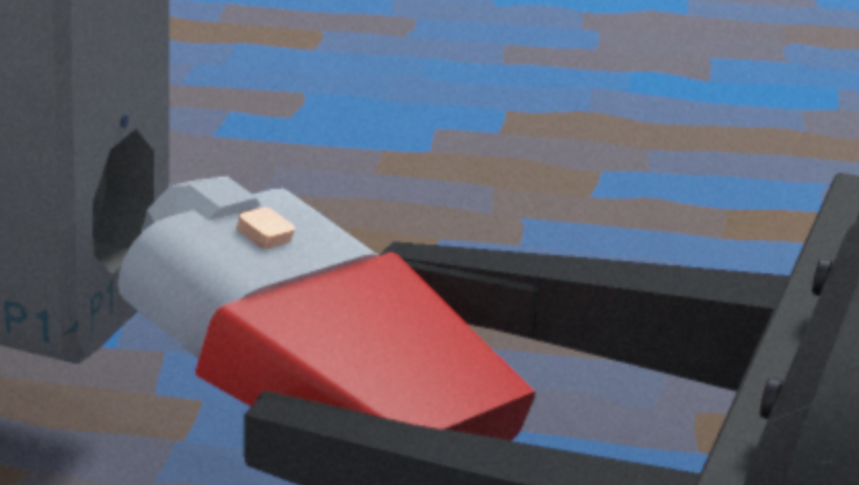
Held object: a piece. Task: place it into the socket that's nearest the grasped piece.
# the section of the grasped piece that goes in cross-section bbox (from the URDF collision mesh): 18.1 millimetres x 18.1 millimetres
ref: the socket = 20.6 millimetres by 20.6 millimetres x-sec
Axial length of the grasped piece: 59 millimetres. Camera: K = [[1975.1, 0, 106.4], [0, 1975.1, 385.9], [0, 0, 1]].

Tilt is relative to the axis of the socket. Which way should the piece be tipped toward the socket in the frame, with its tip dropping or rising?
dropping
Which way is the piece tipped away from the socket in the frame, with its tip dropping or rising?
rising
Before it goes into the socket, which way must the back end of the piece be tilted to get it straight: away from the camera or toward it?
The back end must be tilted 14° away from the camera.
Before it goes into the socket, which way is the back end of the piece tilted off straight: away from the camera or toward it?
The back end is tilted 14° toward the camera.
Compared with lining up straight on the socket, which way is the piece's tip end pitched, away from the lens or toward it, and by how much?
Away from the lens, 14°
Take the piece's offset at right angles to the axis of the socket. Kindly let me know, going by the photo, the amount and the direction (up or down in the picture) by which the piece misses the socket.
Down, 0.7 mm
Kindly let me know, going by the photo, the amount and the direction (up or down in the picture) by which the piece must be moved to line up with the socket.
Up, 0.7 mm
